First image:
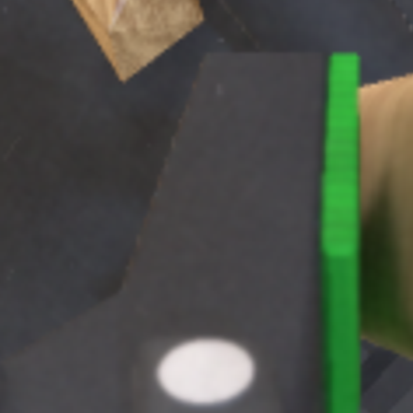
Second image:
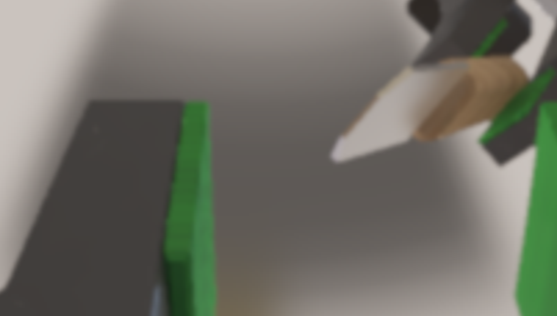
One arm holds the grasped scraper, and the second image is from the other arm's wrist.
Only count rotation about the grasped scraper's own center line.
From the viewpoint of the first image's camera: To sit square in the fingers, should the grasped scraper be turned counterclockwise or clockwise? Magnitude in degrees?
5.7° counterclockwise
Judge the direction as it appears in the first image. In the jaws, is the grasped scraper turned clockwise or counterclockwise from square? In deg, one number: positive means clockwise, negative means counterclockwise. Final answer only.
5.7
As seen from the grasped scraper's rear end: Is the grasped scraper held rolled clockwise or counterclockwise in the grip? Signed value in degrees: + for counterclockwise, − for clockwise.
-5.7
